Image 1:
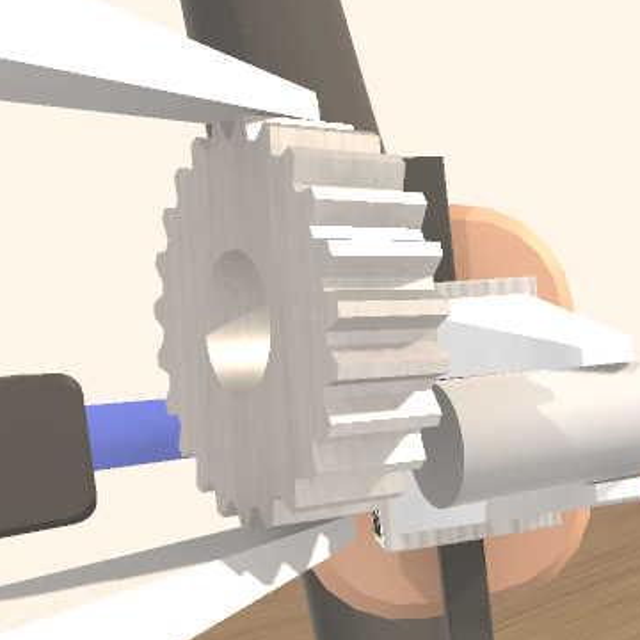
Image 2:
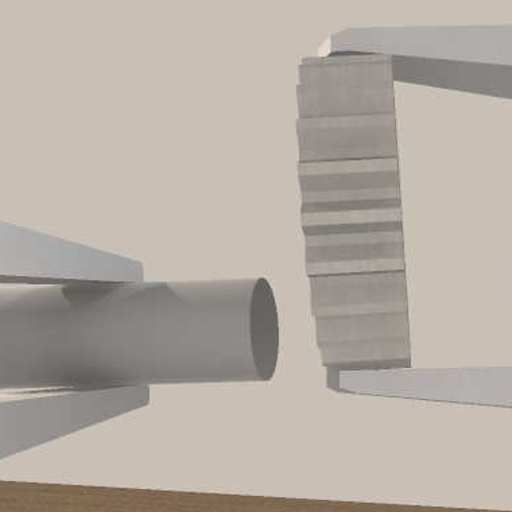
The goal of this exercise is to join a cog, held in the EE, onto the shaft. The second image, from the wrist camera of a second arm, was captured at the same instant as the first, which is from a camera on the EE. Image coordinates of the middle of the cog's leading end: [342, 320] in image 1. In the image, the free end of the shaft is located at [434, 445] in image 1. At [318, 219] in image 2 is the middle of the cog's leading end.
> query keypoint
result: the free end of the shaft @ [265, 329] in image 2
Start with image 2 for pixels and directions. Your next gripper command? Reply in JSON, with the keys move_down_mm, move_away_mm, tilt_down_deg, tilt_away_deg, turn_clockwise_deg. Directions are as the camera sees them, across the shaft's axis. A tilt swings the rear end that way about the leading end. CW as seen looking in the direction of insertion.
{"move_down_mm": 13.2, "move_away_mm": 0.3, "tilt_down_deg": 1, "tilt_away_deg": -7, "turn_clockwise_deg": 0}
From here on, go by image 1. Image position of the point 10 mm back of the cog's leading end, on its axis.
[238, 323]
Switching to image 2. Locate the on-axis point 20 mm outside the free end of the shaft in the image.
[424, 323]
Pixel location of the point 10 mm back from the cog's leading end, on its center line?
[400, 215]
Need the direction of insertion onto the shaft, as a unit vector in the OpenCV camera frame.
[-1.00, 0.03, 0.07]
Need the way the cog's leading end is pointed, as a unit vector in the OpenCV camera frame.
[-1.00, 0.06, -0.05]
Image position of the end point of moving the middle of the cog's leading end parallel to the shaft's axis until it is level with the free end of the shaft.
[258, 222]
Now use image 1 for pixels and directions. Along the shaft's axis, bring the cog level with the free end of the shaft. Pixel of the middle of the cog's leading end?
[415, 316]
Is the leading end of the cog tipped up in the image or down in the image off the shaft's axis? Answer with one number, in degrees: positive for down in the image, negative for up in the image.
2
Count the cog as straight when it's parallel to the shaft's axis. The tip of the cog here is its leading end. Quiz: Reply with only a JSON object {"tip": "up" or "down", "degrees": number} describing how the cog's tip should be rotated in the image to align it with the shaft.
{"tip": "up", "degrees": 2}
